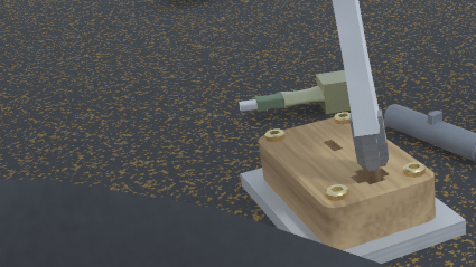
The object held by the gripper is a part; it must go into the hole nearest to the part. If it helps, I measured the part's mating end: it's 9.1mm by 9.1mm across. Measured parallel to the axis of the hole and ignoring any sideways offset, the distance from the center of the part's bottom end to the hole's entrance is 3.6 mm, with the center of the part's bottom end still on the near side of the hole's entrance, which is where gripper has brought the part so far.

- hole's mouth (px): [370, 175]
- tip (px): [374, 165]
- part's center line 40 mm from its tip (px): [352, 36]
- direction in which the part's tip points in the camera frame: [0.13, 0.87, 0.48]
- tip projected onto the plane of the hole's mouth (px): [375, 176]
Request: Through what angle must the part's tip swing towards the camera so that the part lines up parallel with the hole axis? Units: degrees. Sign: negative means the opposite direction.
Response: 2.7
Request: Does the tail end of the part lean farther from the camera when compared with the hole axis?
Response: no
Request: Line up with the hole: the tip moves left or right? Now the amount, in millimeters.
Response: left, 1.6 mm
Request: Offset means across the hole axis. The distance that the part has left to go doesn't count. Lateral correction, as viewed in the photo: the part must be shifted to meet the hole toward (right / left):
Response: Left
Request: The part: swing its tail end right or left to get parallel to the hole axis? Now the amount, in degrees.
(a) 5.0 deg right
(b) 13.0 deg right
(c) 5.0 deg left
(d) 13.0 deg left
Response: a
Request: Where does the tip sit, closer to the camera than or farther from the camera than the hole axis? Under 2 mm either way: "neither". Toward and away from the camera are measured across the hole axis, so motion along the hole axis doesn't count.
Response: neither
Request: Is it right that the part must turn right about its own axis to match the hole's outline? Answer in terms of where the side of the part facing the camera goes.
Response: yes
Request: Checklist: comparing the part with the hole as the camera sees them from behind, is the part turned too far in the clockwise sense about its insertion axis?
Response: Yes
